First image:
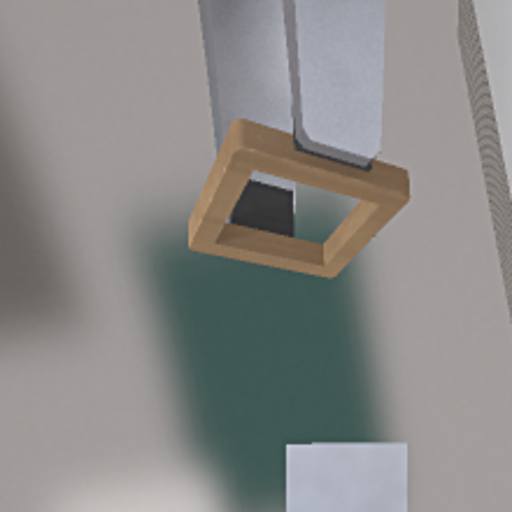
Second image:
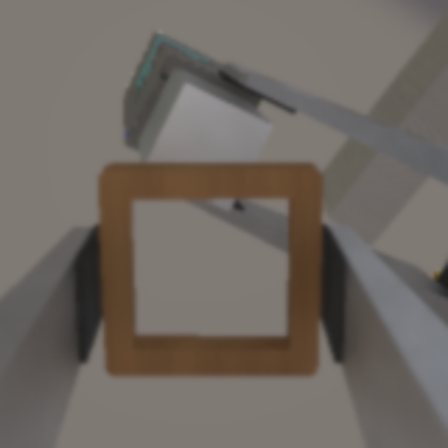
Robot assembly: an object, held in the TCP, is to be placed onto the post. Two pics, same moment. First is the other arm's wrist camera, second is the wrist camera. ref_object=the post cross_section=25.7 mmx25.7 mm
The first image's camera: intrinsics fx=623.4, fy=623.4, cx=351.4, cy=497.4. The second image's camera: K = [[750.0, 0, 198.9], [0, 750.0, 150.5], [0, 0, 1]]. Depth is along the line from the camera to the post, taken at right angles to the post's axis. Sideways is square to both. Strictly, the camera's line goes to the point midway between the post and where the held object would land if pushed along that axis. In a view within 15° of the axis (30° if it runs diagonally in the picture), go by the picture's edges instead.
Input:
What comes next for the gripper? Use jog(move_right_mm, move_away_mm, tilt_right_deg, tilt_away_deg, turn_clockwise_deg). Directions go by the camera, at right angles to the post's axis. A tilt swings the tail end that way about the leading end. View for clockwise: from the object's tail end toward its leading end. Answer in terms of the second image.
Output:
jog(9.0, -8.2, 6, 3, 27)
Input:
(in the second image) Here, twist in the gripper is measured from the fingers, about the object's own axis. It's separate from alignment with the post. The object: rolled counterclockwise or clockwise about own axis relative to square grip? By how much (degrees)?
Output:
0°
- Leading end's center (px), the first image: [293, 225]
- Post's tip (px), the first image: [346, 449]
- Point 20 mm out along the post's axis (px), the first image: [346, 364]
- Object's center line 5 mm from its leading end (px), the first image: [292, 205]
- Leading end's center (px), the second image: [211, 264]
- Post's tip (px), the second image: [207, 148]
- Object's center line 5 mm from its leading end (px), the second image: [210, 274]
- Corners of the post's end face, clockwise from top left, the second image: [185, 82], [273, 125], [229, 211], [141, 171]
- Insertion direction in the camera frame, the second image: [-0.10, -0.22, 0.97]
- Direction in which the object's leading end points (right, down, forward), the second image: [0.02, -0.22, 0.98]
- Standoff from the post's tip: 0.053 m
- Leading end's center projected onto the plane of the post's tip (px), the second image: [187, 189]
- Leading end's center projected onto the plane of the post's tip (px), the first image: [294, 449]
